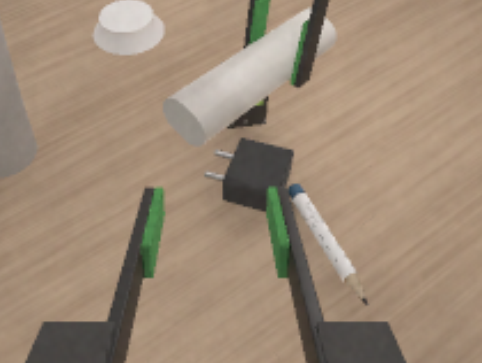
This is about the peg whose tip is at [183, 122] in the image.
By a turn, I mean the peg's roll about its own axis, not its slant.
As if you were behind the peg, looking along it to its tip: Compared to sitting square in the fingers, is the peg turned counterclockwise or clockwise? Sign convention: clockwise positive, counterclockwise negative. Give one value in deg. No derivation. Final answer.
-20
